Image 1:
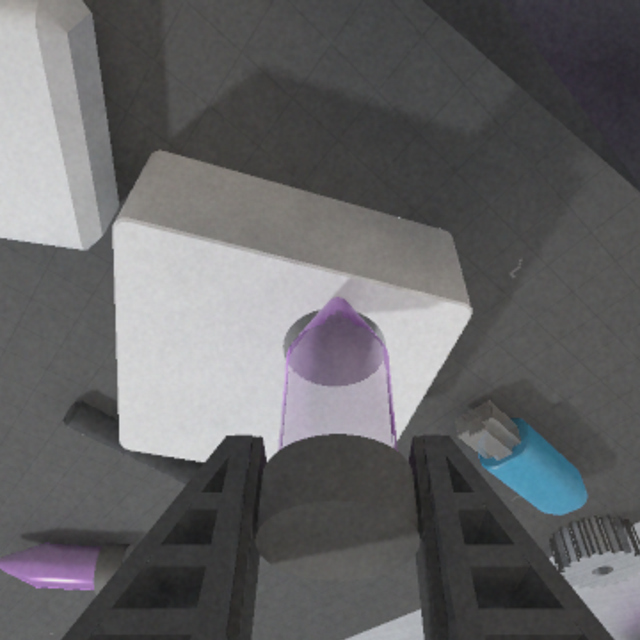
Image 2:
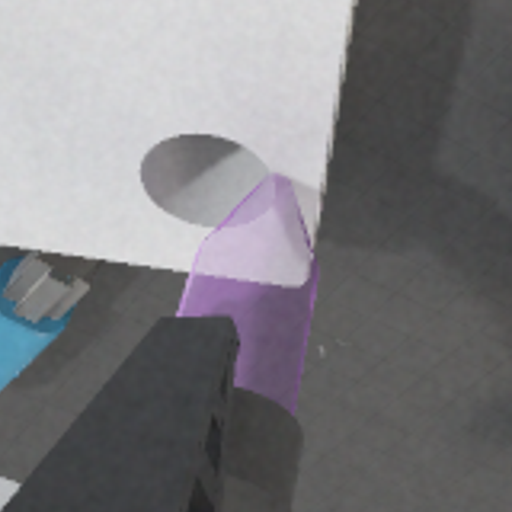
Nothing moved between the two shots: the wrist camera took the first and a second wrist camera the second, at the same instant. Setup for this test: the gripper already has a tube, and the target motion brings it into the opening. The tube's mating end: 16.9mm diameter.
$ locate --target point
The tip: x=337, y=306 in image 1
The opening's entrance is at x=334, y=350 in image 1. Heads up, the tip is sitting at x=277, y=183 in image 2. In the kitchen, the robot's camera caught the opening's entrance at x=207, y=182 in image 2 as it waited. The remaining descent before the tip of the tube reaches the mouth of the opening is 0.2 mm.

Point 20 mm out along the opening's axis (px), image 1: x=334, y=427
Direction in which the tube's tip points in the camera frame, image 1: [0.00, -0.76, 0.65]
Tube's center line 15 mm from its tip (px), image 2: x=257, y=265
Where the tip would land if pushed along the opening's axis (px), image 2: x=277, y=182
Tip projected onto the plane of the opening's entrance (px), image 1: x=337, y=306

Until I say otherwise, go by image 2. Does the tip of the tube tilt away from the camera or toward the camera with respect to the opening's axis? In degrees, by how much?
0 degrees

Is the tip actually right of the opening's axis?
Yes

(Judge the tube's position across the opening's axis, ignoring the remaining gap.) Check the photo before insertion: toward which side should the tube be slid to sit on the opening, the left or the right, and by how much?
The left, 10.0 mm

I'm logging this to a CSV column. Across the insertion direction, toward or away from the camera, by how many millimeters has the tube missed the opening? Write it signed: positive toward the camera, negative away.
3.6

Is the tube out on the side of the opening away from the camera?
No

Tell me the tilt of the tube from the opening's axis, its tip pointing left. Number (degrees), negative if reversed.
0

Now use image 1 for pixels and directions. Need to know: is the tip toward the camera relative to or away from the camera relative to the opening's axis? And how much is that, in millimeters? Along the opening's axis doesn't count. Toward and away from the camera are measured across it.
10.6 mm toward

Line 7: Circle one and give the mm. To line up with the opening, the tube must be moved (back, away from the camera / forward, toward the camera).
Back, away from the camera, 10.6 mm
